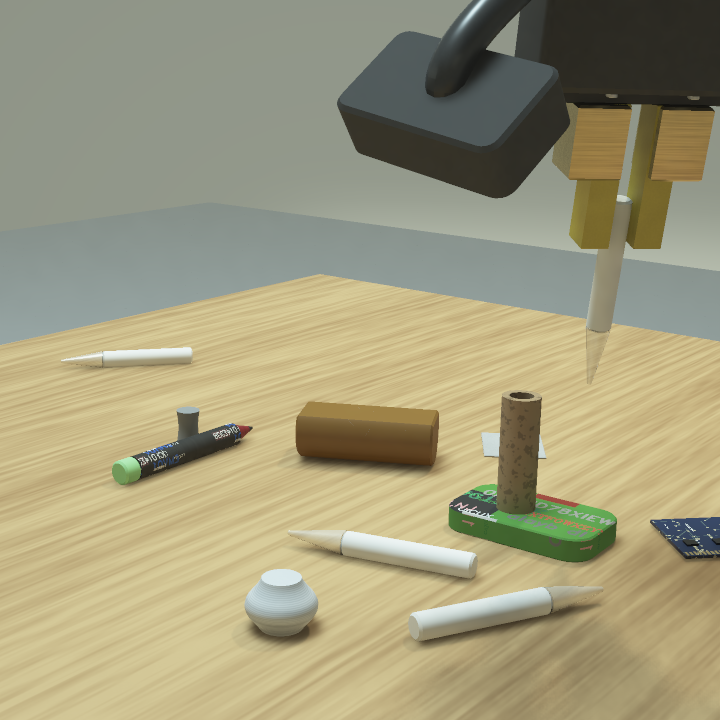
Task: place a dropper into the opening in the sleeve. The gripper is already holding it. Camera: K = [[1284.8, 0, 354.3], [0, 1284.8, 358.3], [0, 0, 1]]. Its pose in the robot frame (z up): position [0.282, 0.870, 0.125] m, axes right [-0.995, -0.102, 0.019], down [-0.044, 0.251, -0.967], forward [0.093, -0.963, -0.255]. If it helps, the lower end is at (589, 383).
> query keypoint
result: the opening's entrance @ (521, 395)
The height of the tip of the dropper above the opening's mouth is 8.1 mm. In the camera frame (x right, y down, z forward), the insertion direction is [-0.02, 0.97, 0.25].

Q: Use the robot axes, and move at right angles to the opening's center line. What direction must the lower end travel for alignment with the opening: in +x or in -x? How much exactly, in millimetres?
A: +x, 29.4 mm
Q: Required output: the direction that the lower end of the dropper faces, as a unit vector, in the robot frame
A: [0.07, -0.19, -0.98]
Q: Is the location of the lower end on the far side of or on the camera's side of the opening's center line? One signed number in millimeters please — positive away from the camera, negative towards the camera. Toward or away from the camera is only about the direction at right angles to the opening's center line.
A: -1.3
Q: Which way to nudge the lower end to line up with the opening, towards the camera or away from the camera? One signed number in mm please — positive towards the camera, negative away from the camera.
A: -1.3
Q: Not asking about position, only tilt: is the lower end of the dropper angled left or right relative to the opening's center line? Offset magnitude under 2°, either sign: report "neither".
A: left
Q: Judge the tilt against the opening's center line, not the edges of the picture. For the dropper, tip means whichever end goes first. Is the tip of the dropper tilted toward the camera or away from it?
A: away
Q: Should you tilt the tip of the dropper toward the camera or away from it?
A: toward
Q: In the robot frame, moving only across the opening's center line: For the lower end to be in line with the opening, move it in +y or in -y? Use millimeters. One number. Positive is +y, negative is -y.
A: -3.2
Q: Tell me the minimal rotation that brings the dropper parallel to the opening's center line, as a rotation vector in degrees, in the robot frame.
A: [11, 4, 0]
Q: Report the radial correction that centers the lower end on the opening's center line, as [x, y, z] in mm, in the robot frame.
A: [29.4, -3.2, 0.0]
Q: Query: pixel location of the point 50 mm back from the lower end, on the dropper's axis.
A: (606, 280)
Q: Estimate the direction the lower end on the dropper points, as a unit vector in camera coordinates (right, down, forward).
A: [-0.07, 0.90, 0.44]
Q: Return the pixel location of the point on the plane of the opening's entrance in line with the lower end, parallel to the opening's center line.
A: (587, 400)
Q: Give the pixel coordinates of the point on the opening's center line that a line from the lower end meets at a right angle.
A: (522, 378)
